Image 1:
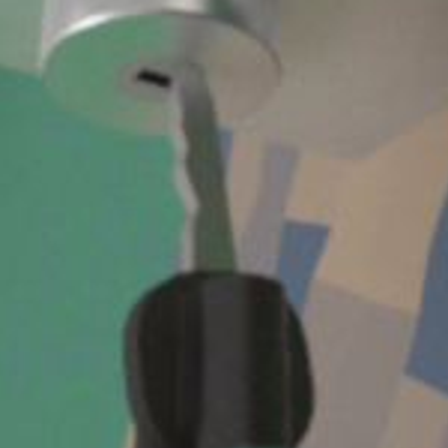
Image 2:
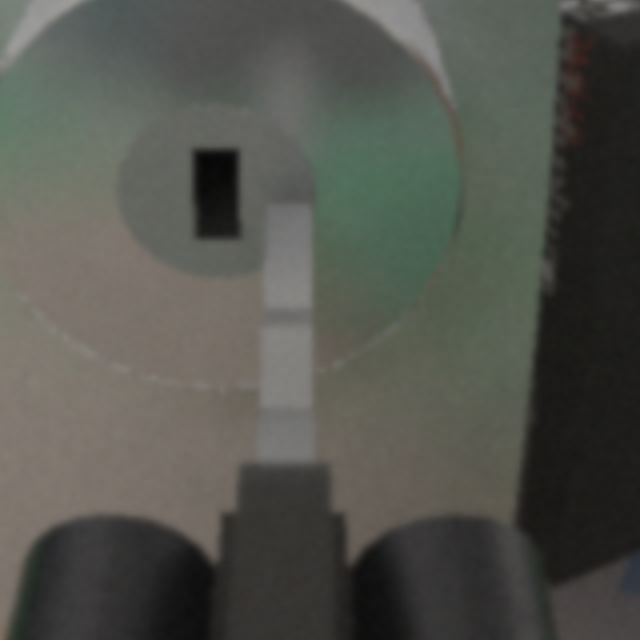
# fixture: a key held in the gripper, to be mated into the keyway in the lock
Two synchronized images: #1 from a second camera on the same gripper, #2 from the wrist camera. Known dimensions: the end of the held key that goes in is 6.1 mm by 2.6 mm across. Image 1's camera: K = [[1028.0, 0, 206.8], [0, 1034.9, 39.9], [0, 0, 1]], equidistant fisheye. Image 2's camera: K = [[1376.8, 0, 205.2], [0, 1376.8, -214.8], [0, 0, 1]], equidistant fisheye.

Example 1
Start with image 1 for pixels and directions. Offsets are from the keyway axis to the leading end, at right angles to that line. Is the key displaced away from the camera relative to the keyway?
No
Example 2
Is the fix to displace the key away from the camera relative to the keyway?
Yes
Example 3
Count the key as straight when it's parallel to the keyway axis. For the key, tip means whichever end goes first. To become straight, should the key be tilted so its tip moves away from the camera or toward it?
It should be tilted so its tip moves away from the camera.
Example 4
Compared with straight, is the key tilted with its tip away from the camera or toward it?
It's tilted with its tip toward the camera.
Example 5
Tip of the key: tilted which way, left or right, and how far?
7° to the left
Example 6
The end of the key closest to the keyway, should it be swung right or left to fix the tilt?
It should be swung right.
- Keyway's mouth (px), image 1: (160, 80)
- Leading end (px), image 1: (183, 74)
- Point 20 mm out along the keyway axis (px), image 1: (156, 231)
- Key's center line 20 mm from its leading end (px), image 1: (203, 233)
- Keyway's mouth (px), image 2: (216, 194)
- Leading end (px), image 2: (289, 215)
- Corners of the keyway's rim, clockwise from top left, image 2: (191, 147), (239, 147), (241, 239), (194, 239)
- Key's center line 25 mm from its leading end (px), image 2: (284, 542)
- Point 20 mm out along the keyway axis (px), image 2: (196, 392)
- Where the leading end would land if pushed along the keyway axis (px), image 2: (289, 205)
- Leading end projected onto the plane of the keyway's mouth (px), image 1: (183, 66)
